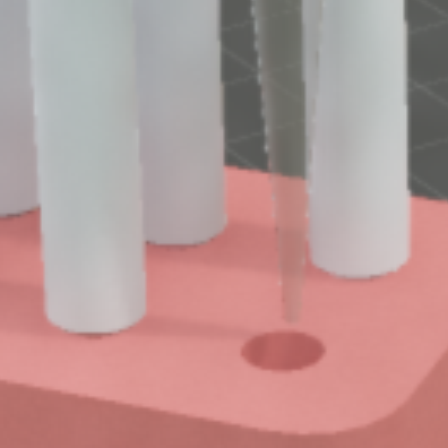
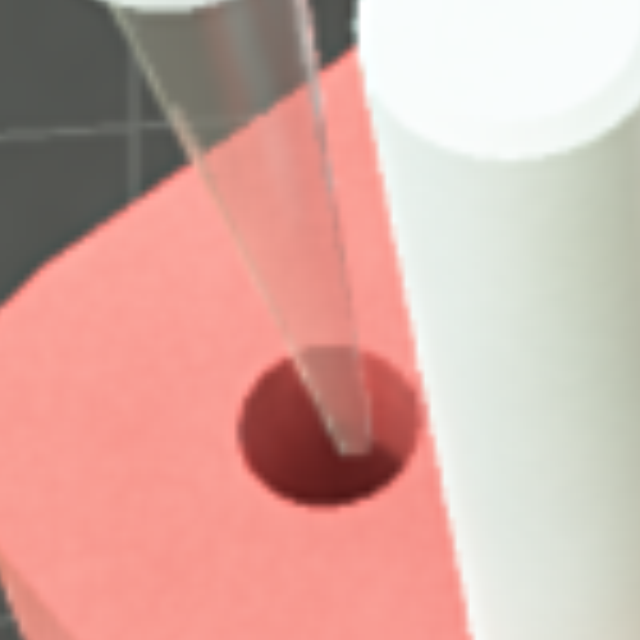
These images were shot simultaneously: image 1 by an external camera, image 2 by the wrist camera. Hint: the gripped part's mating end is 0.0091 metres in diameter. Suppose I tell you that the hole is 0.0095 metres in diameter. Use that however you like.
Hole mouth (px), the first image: (283, 350)
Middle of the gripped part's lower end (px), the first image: (292, 320)
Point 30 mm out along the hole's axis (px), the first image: (275, 110)
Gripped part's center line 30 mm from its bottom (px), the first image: (289, 84)
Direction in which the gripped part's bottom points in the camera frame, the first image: [0.05, 0.89, 0.45]
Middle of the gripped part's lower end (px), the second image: (355, 440)
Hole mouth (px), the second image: (329, 425)
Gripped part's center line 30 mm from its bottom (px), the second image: (258, 140)
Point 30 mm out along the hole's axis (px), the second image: (258, 130)
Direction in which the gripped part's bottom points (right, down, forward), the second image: [0.04, 0.46, 0.89]
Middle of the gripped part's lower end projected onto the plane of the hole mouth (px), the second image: (360, 462)
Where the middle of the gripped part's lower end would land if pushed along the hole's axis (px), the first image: (293, 340)
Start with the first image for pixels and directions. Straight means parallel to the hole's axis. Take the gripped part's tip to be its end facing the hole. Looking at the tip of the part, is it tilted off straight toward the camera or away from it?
Away
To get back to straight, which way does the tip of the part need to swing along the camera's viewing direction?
Toward the camera
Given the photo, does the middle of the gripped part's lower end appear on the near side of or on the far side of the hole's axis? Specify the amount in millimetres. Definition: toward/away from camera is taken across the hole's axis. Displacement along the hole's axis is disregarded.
Far side, 2.5 mm
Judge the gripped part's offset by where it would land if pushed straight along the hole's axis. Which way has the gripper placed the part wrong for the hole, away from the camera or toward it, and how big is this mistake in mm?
Away from the camera, 2.5 mm.
